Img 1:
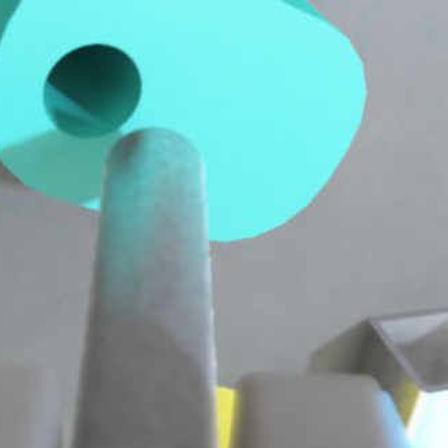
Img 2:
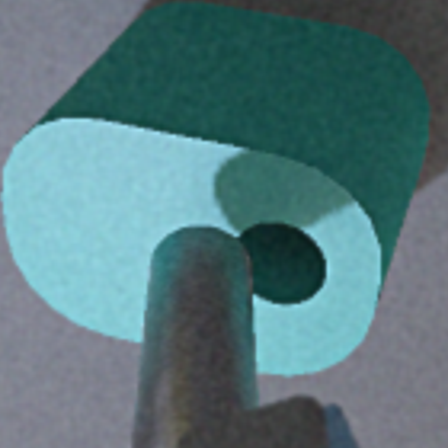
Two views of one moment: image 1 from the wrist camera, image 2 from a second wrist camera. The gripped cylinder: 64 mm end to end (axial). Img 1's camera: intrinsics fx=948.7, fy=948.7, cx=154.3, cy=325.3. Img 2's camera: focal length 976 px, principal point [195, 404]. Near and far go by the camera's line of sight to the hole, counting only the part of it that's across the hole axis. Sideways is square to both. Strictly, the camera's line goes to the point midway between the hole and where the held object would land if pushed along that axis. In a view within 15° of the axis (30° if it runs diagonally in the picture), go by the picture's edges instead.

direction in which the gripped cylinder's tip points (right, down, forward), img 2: [0.02, -0.62, 0.79]

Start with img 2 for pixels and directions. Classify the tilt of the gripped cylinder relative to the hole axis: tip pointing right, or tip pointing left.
left

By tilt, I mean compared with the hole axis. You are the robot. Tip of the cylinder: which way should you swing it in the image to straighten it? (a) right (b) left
a

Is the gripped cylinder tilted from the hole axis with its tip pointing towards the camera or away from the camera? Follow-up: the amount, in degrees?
11.4 degrees away

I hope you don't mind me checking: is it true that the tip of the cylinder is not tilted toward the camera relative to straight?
Yes
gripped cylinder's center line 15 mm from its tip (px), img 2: [198, 366]
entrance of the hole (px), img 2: [278, 264]
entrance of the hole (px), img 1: [93, 92]
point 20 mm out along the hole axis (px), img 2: [217, 396]

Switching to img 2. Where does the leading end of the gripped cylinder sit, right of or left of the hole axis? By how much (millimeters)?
6.4 mm left

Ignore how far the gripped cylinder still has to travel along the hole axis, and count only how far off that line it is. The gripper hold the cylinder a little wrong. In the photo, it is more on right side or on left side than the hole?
Left side
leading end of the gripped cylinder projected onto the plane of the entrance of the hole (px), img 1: [132, 135]
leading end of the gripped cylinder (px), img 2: [200, 270]

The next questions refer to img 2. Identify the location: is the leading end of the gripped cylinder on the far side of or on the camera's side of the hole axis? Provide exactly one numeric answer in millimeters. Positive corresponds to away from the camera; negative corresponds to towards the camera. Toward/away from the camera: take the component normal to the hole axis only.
-0.8

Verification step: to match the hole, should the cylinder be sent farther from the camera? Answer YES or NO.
YES
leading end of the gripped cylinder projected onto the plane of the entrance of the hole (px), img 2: [224, 228]
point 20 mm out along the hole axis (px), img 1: [155, 205]
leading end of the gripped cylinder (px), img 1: [154, 173]

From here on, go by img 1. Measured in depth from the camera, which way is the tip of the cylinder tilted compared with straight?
Away from the camera
